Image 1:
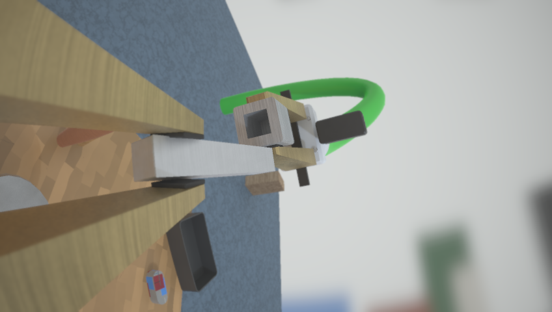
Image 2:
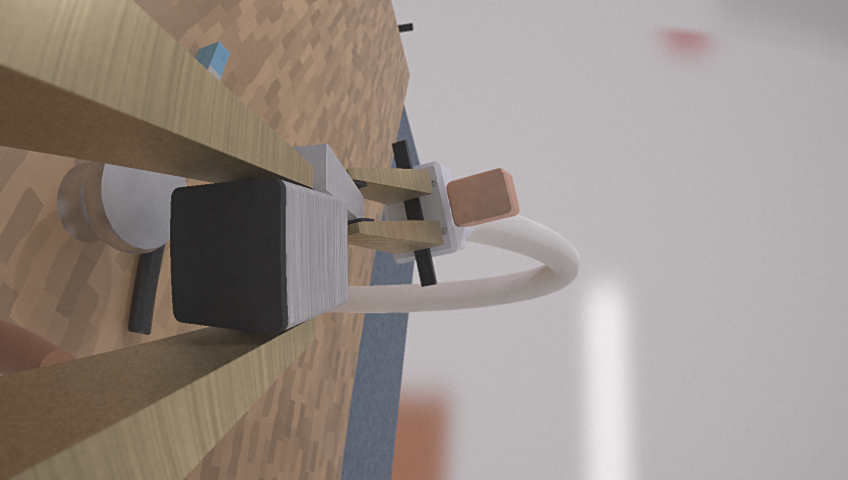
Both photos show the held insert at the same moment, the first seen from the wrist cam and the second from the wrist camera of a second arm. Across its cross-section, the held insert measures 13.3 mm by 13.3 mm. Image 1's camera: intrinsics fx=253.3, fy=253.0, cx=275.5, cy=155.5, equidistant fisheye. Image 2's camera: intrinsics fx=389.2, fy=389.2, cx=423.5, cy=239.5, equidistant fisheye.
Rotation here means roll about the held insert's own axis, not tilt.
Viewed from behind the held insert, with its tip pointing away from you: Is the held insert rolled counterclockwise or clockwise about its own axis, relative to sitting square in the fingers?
Counterclockwise
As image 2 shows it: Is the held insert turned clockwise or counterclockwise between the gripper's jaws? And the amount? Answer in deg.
10° clockwise
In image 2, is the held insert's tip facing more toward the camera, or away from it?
Toward
